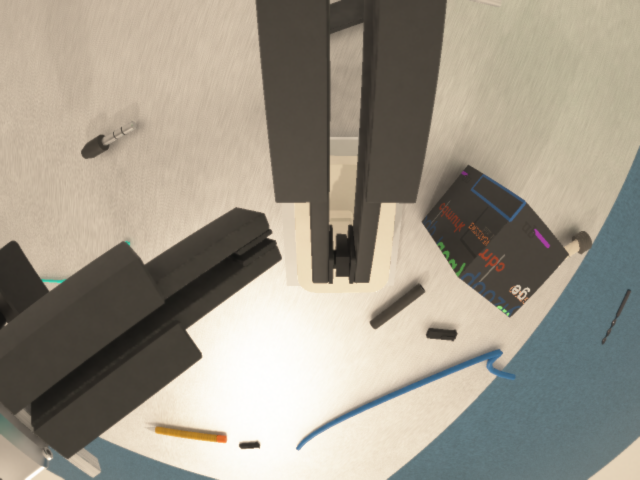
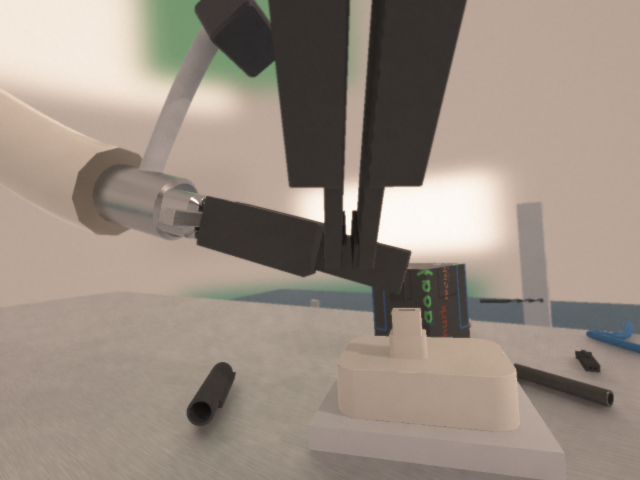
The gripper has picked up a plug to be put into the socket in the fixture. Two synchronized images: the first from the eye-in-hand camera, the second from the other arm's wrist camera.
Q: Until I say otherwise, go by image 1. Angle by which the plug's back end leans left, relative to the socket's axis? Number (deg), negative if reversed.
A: 2

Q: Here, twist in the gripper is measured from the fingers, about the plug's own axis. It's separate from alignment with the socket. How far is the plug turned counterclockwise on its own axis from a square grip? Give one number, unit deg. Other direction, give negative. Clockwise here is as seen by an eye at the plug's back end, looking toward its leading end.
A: 0

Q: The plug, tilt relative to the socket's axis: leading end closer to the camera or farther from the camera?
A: Farther

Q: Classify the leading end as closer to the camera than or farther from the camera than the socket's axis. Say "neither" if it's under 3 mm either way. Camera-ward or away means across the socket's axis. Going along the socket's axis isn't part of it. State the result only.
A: Closer

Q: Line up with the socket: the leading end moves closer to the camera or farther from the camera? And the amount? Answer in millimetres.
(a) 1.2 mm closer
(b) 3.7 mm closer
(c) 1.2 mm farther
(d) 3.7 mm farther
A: d

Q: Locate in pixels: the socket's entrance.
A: [340, 243]

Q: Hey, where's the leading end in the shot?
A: [341, 241]

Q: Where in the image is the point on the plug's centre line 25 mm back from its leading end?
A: [342, 264]

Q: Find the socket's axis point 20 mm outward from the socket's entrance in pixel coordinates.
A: [343, 262]

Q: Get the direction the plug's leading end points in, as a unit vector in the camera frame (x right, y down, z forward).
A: [0.06, -0.43, 0.90]

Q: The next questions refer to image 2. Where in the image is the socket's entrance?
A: [406, 310]

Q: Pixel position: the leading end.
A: [398, 300]

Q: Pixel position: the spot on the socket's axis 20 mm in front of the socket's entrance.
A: [403, 272]

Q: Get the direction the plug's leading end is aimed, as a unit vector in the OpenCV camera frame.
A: [0.11, 0.99, 0.00]

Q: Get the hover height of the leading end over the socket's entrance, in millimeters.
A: 4.8 mm

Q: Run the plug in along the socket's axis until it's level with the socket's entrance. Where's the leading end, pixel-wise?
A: [399, 310]

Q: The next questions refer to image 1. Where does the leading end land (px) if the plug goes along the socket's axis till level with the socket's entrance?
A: [340, 236]
